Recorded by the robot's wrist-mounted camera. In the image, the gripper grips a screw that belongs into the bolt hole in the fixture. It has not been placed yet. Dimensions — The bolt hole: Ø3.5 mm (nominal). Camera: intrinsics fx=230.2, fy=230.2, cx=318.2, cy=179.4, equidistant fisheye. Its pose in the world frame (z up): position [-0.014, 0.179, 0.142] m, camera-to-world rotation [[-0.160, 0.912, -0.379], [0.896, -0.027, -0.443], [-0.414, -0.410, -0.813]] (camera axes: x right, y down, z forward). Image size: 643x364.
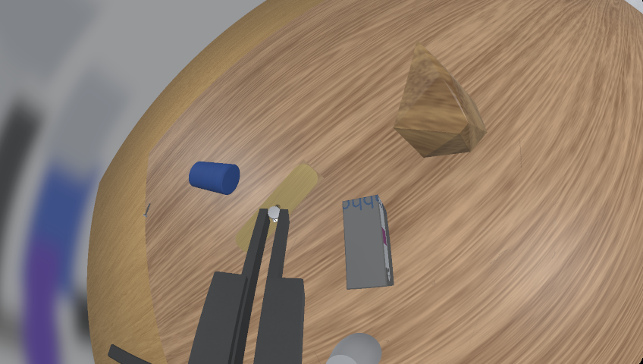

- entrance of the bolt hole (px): [277, 207]
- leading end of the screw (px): [275, 220]
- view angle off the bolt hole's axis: 10°
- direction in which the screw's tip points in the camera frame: [-0.16, 0.37, 0.92]
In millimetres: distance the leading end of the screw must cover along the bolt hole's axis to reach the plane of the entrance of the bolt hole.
Unclear when looking along the axis: roughly 0 to 14 mm. A look from the side would settle it.
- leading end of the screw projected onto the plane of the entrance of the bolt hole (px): [277, 218]
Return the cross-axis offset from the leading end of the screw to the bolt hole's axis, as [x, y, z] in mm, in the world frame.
[-6.9, 0.3, 2.8]
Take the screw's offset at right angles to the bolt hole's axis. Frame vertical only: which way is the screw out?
Toward the bottom
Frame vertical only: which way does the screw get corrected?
Toward the top
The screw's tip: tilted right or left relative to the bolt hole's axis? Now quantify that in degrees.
left, 8°
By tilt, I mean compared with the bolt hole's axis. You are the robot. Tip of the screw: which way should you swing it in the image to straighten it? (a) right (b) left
a
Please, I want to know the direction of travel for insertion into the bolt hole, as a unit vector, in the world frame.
[-0.36, -0.46, -0.81]
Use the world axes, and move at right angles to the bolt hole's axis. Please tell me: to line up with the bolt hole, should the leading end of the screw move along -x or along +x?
-x
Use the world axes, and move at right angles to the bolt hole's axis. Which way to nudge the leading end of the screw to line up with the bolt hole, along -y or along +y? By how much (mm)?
0 mm
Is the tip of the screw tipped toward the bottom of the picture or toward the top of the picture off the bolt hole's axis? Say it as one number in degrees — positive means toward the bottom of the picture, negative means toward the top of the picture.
20
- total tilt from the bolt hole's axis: 22°
